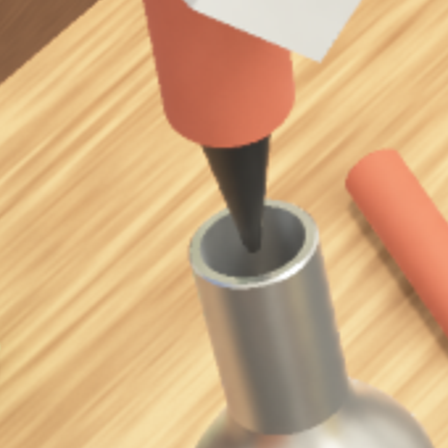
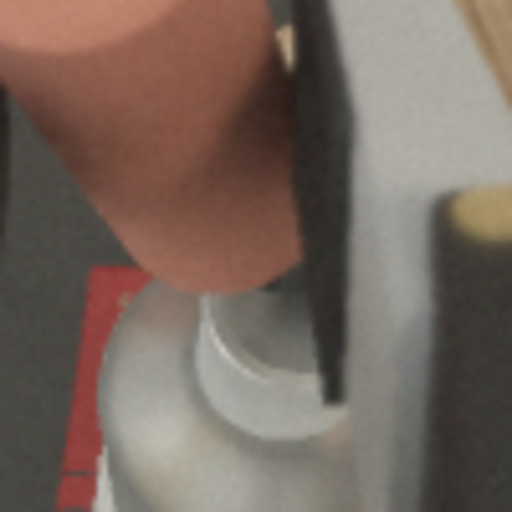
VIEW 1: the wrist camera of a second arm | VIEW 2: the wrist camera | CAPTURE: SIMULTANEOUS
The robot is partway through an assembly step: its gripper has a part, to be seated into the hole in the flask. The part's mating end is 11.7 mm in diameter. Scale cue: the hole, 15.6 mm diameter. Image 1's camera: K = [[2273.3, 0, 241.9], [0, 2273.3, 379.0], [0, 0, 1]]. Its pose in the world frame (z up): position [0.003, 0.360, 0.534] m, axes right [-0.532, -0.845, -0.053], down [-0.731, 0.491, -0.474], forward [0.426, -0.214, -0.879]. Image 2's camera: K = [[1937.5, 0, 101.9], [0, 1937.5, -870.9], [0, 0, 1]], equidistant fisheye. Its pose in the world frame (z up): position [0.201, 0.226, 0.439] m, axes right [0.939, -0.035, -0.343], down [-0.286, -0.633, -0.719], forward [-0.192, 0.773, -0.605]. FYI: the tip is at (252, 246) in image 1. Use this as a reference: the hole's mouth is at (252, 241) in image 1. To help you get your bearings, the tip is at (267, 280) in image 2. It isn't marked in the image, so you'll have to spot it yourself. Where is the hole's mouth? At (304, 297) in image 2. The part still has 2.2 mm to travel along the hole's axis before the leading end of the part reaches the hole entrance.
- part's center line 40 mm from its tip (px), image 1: (221, 46)
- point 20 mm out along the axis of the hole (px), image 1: (227, 132)
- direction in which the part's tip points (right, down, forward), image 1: [0.10, 0.59, 0.80]
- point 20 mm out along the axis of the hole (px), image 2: (320, 246)
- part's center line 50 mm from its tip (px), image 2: (180, 121)
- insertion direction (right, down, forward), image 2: [0.02, 0.74, 0.67]
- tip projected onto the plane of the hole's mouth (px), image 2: (266, 285)
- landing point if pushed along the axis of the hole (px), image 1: (255, 258)
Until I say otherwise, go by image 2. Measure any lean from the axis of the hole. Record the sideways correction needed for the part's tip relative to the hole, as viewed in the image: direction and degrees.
Left, 10°
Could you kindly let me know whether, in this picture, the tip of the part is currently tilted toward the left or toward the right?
The tip is tilted toward the right.
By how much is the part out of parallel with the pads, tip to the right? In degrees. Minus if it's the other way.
10
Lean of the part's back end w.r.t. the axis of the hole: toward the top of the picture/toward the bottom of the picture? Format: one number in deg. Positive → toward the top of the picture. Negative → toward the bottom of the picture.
1
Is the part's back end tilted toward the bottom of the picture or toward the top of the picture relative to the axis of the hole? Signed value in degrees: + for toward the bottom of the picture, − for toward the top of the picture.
-1
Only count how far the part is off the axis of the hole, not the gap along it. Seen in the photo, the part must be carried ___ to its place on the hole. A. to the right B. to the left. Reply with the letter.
A
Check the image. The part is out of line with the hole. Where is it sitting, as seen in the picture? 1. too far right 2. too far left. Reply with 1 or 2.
2
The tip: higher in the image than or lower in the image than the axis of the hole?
higher
